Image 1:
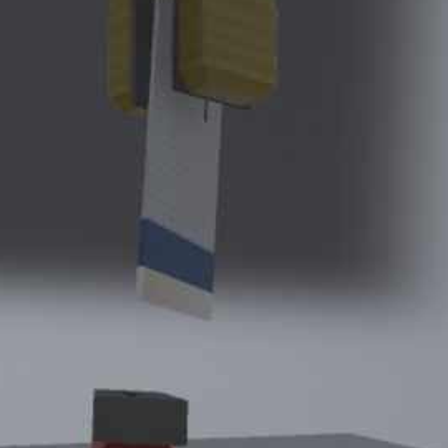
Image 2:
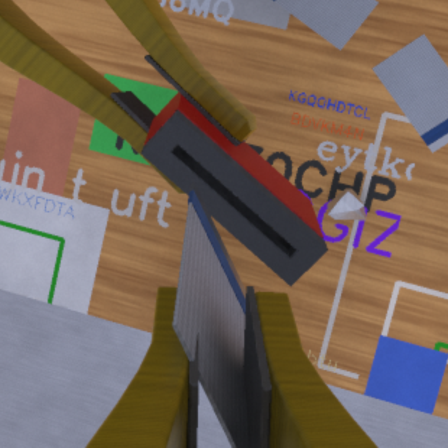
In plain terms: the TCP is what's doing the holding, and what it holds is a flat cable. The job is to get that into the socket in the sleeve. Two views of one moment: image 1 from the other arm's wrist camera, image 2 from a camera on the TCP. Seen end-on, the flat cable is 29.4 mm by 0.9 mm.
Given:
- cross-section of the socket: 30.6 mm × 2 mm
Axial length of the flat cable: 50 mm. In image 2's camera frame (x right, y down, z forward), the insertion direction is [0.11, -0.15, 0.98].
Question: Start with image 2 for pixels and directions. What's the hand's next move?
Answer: Turn the flat cable 23 deg counterclockwise, as seen from its tail end. Move the flat cable 1.8 mm right and 6.2 mm toward the camera. Then push it straight in.
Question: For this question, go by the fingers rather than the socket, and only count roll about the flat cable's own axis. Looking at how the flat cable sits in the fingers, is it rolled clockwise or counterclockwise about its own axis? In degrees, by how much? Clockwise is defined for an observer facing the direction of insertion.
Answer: Counterclockwise, 26 deg
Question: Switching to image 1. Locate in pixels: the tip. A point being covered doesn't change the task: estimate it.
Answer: [177, 310]
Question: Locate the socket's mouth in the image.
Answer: [133, 393]
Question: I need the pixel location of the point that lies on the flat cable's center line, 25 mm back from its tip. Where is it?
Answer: [187, 130]
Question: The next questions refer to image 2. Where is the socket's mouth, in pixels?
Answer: [234, 201]
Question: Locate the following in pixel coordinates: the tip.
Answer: [226, 255]
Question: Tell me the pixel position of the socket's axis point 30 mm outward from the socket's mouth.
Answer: [238, 264]
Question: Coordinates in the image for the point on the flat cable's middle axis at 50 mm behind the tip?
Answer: [227, 430]
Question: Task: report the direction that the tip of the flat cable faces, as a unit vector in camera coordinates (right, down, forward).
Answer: [0.12, -0.17, 0.98]
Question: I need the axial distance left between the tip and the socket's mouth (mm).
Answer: 11.3 mm
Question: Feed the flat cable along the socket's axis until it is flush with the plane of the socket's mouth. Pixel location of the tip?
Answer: [226, 232]
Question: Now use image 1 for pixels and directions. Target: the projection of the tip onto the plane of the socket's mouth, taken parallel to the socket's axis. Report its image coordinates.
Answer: [174, 395]
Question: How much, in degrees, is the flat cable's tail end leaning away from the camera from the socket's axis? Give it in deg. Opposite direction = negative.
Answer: 1
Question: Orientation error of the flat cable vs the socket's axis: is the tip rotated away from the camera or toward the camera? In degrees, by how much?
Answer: Toward, 1 deg
